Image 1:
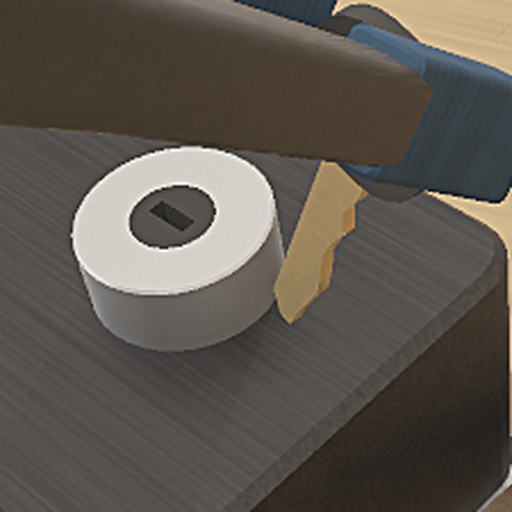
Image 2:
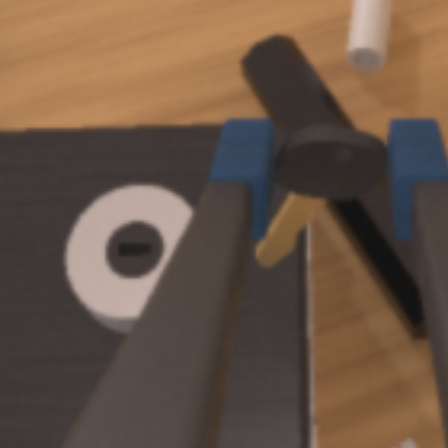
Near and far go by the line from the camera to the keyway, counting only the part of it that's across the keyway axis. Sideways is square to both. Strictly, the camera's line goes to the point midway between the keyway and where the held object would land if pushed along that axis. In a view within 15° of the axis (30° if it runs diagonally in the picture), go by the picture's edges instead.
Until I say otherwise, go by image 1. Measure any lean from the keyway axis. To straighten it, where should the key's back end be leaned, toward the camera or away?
It should be leaned away from the camera.

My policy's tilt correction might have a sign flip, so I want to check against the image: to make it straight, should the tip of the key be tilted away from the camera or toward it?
The tip should be tilted toward the camera.

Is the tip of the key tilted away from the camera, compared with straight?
Yes

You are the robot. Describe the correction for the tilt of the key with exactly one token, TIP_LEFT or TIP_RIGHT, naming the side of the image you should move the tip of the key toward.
TIP_RIGHT

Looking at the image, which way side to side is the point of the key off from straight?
Left

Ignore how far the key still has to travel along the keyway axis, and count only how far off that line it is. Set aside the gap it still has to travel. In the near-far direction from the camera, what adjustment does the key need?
Move it farther from the camera.

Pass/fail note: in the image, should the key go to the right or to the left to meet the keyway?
To the left

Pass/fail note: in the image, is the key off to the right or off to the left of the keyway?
Off to the right
